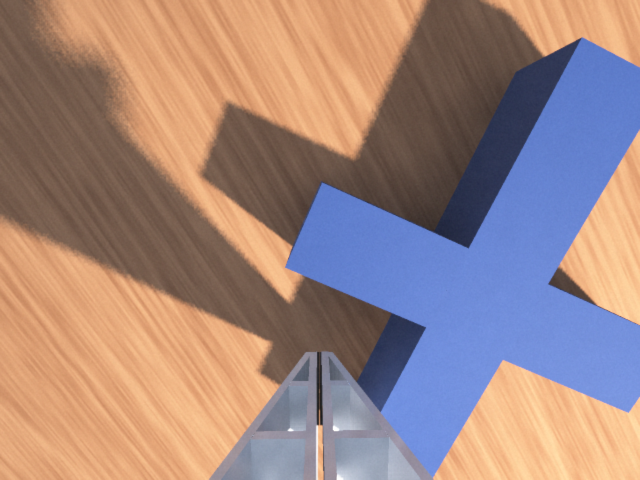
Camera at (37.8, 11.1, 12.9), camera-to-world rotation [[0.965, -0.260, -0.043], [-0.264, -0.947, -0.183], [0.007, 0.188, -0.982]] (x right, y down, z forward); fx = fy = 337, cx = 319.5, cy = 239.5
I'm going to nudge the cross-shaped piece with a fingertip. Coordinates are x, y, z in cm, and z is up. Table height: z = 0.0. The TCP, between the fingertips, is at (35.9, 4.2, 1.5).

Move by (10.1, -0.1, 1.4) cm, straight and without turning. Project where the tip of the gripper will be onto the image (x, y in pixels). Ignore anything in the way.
(625, 320)

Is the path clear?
No

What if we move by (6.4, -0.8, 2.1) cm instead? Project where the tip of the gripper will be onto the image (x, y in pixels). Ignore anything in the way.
(526, 383)
